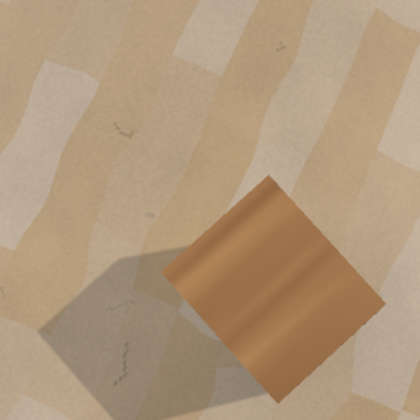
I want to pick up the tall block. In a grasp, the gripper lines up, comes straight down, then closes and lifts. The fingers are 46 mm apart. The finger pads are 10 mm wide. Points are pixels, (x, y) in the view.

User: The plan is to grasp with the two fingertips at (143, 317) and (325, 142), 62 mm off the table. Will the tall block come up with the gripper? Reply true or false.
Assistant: true
